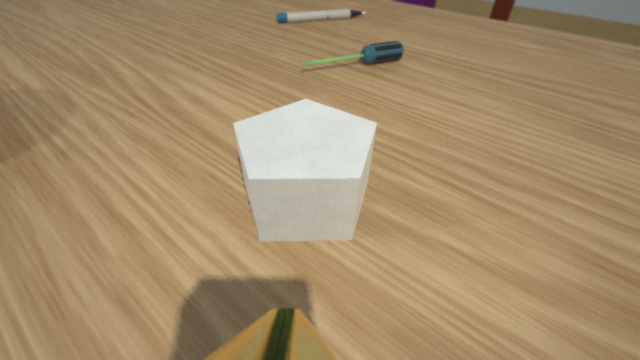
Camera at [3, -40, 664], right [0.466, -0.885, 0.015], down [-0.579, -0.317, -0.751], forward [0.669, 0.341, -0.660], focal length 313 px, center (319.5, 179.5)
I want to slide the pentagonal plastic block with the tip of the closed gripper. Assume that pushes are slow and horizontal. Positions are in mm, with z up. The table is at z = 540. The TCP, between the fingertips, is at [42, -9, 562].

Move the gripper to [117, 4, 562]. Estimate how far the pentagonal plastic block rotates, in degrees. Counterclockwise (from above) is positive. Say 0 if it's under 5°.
25

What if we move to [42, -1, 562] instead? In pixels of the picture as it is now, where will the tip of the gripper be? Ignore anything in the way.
[266, 303]

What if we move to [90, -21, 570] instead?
[373, 216]

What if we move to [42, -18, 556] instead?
[310, 334]
